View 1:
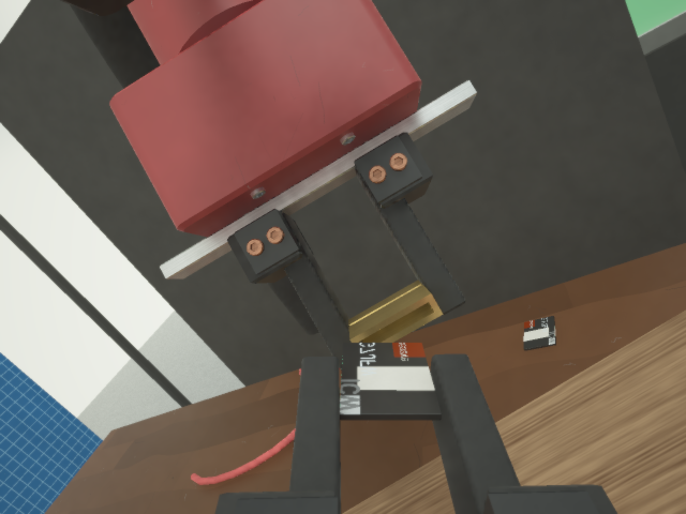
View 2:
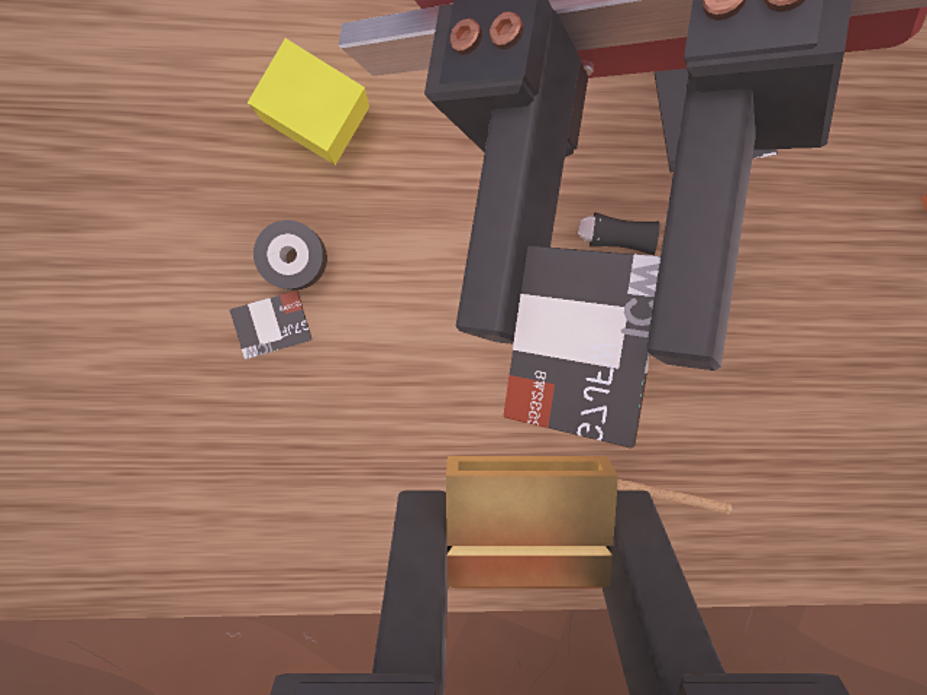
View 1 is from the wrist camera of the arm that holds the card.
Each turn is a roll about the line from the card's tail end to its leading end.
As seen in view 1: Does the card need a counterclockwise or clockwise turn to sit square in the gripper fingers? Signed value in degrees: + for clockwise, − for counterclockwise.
0

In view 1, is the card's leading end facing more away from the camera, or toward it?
away

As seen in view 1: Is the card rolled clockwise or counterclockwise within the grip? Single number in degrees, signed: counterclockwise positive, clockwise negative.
0
